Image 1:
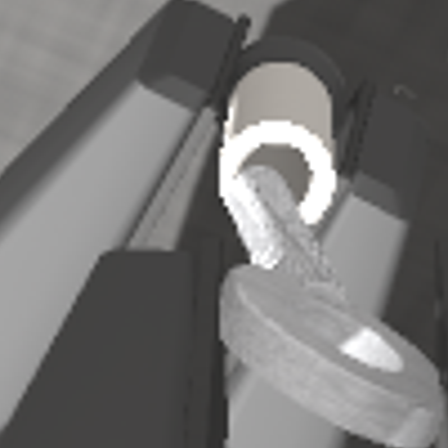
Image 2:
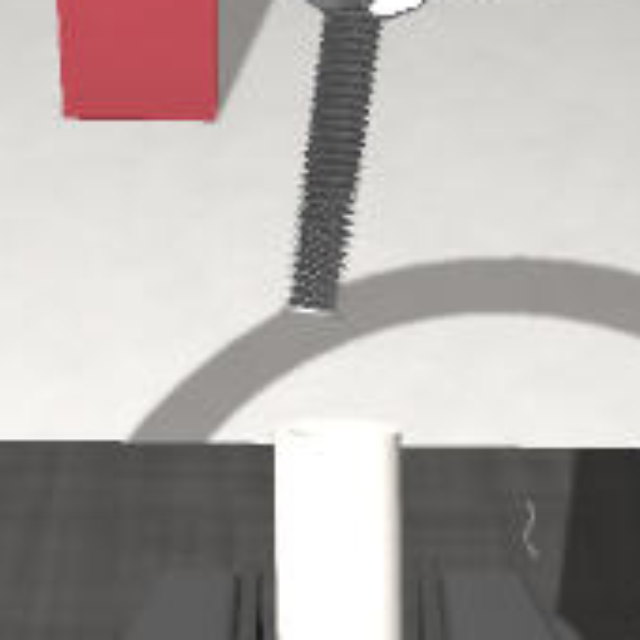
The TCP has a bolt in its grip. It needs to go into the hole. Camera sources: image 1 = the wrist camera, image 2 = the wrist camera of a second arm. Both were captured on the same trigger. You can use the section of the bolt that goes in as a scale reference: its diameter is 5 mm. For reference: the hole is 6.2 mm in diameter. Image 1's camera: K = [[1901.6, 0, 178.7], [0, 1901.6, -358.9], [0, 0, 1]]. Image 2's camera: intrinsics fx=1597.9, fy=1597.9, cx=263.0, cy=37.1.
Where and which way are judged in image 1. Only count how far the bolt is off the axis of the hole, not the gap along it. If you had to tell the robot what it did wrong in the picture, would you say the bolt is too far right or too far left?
I'd say it's too far left.
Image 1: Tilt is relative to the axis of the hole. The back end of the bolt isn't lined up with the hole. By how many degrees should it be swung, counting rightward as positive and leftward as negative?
-10.3°
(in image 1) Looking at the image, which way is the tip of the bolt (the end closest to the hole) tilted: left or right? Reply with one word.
left
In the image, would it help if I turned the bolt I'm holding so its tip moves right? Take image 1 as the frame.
Yes
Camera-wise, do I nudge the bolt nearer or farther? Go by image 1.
farther
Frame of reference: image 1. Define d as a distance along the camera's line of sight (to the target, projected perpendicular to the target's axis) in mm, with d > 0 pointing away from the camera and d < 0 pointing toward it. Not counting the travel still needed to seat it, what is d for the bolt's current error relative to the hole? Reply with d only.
-1.3
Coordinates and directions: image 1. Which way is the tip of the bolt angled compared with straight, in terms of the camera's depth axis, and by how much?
Away from the camera, 1.6°
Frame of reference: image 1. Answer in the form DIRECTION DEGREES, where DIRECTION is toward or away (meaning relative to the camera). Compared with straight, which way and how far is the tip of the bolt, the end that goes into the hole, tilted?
away 1.6
